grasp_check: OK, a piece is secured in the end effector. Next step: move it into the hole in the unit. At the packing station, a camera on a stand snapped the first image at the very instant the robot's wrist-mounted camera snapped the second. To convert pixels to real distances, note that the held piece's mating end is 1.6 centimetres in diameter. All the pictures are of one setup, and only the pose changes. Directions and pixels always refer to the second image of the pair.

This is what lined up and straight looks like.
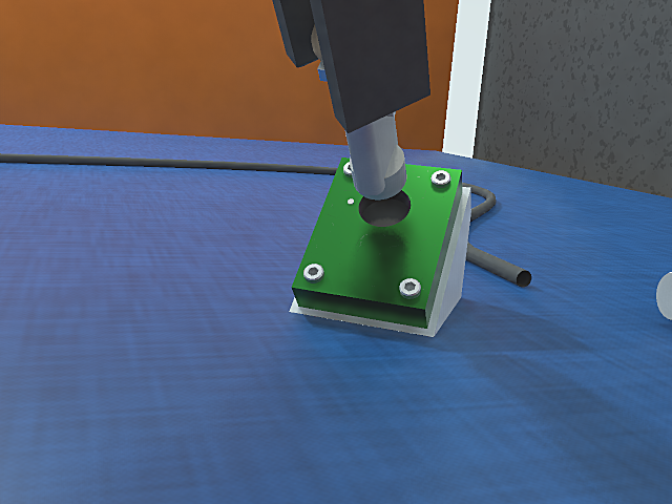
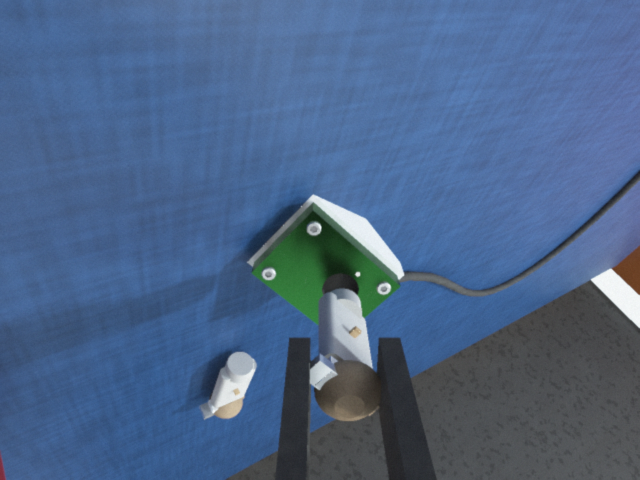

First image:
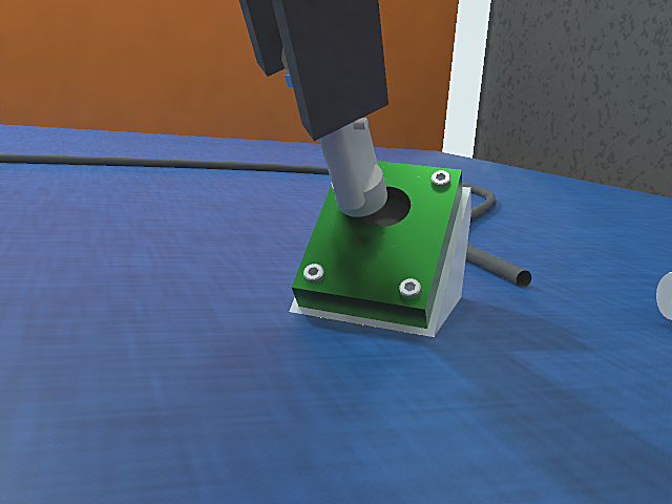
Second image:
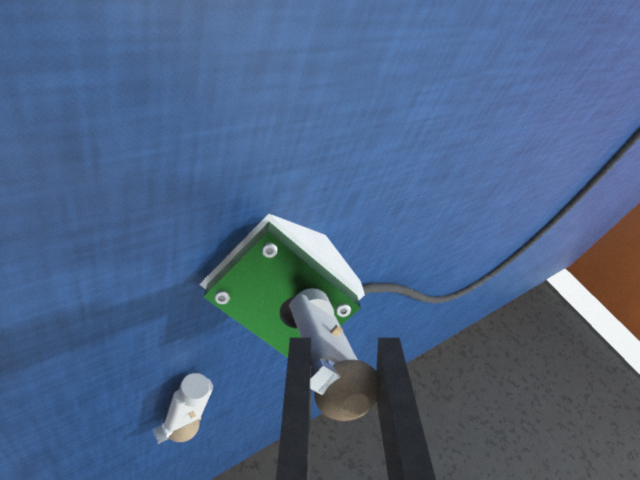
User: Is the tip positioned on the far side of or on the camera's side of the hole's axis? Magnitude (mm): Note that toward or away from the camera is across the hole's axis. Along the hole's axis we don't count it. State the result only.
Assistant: 5 mm to the camera's side
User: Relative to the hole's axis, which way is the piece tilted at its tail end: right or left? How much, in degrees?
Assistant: 11° right
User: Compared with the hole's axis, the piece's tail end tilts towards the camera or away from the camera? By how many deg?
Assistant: 1° away
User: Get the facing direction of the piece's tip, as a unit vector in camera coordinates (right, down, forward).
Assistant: [-0.26, -0.41, 0.87]
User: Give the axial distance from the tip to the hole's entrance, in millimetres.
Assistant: 2

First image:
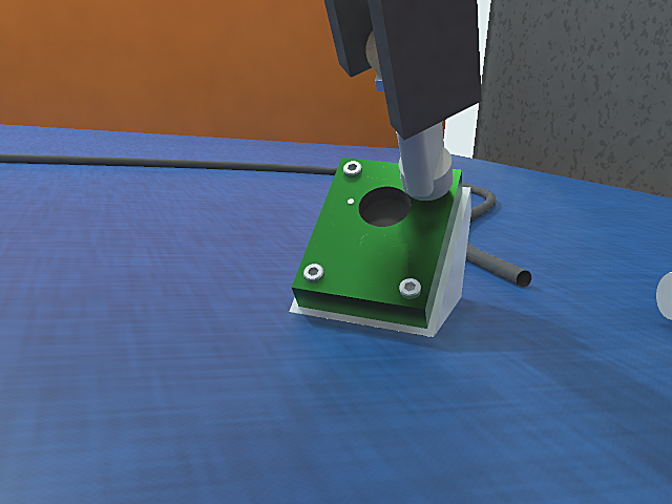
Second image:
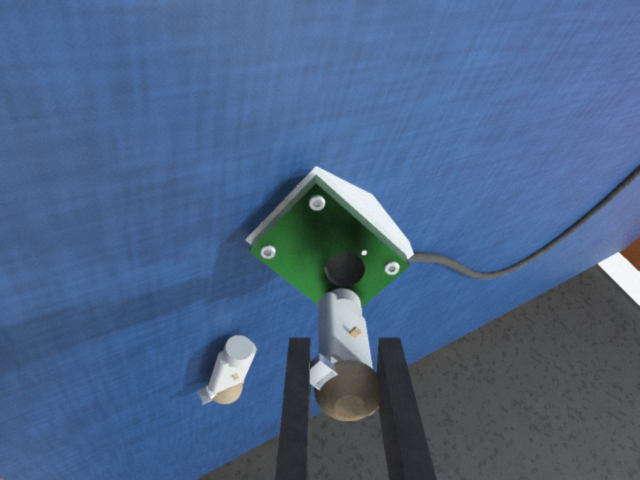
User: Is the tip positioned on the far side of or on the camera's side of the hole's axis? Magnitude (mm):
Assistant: 15 mm to the far side
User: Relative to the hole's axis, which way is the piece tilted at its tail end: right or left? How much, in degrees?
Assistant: 0°
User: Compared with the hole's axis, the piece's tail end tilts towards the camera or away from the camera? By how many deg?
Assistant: 2° towards
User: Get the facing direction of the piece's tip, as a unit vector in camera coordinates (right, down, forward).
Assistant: [0.00, -0.41, 0.91]
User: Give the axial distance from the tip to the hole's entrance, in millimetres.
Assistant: 3
